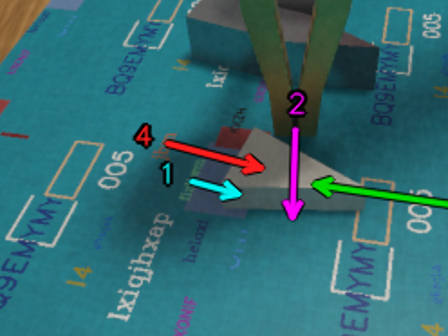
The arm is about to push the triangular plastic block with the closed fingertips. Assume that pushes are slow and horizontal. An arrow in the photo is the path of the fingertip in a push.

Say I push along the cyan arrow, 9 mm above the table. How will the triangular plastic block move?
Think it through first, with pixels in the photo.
The push goes from [192, 181] to [238, 194].
In the photo, it goes mostly right.
The center of mass is at [279, 177].
The push's line passes below the center of mass.
Pushing right, below the center of mass, turns it counterclockwise.
Answer: It slides, and turns counterclockwise by about 25° (seen from above).
